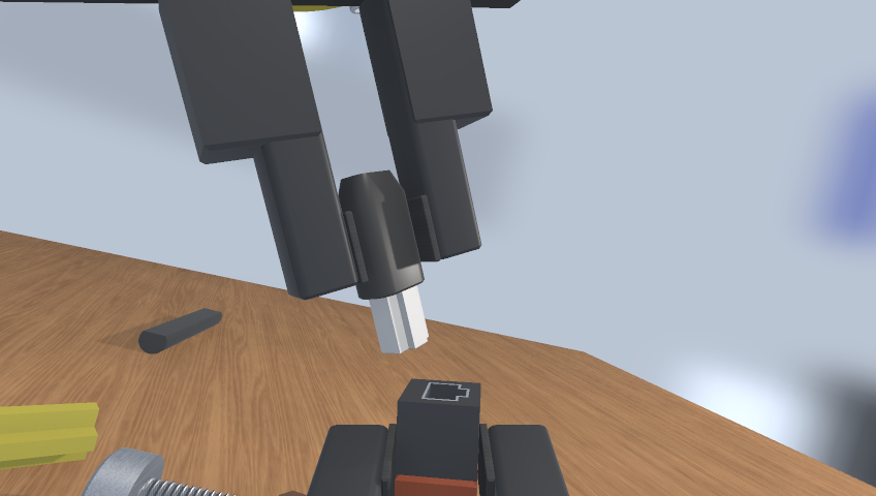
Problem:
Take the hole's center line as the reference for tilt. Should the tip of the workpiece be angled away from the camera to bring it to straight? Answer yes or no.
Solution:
no

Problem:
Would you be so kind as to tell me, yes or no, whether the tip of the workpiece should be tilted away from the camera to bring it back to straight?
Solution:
No

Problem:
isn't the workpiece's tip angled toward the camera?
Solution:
no

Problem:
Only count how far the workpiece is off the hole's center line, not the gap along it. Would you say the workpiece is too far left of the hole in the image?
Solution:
Yes

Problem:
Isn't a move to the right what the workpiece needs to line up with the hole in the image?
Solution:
Yes

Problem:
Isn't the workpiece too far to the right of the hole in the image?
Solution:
No

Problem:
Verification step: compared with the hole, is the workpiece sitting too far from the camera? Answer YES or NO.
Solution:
YES

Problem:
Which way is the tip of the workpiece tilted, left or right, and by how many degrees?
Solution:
Right, 15 degrees
